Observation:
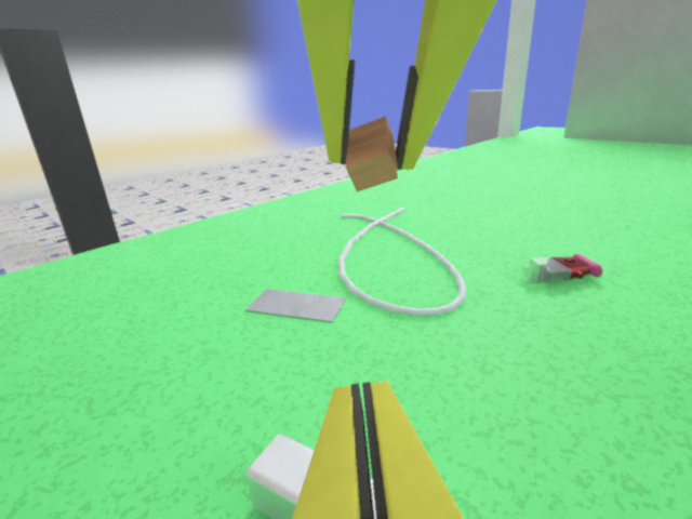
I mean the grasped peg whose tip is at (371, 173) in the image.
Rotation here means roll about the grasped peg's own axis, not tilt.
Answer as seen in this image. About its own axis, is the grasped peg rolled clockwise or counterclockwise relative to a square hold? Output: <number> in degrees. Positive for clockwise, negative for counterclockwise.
-27
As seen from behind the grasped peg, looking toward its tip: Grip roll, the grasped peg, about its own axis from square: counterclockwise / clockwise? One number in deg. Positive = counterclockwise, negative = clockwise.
-27
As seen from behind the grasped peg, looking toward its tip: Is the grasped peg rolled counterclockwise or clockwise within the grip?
clockwise
